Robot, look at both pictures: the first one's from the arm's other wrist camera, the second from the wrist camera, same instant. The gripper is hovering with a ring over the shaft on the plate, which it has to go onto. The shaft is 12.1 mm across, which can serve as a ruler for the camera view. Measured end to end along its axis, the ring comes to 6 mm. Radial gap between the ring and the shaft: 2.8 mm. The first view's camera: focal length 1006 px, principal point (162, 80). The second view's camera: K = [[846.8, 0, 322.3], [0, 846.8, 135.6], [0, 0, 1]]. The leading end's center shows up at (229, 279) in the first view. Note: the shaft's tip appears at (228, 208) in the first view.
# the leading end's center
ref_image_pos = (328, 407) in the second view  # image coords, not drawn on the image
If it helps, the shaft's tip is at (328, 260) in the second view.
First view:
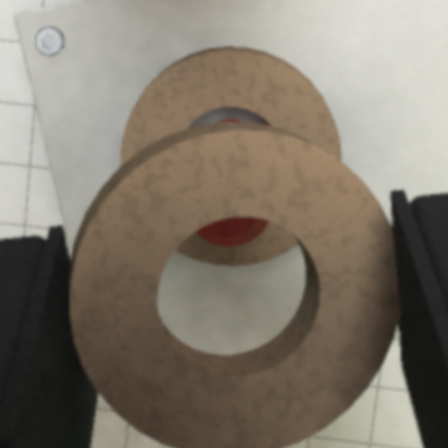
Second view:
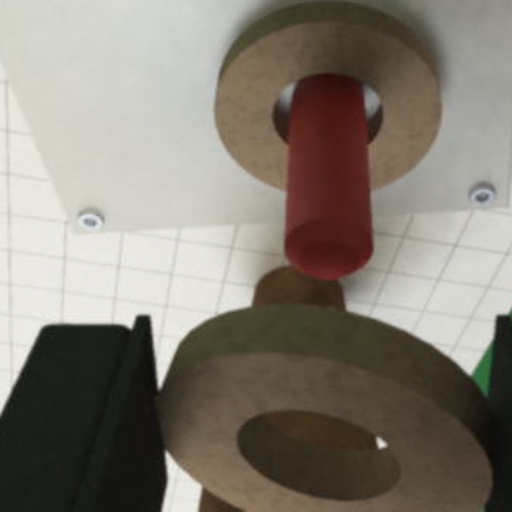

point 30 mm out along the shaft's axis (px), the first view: (225, 284)
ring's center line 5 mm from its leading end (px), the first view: (237, 293)
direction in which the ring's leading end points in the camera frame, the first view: [-0.12, -0.12, 0.99]
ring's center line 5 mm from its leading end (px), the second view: (319, 448)
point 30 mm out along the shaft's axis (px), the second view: (329, 477)
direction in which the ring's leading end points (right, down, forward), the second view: [0.20, -0.64, 0.74]
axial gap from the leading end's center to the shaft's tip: 23.0 mm
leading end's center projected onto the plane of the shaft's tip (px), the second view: (328, 250)
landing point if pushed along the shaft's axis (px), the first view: (230, 222)

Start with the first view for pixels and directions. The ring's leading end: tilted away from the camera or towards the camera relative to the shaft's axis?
away

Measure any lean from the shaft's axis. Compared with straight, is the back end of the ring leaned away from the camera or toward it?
Toward the camera

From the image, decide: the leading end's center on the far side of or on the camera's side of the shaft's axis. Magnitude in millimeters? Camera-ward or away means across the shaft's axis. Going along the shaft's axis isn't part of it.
1.9 mm to the far side

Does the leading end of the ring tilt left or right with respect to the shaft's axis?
left
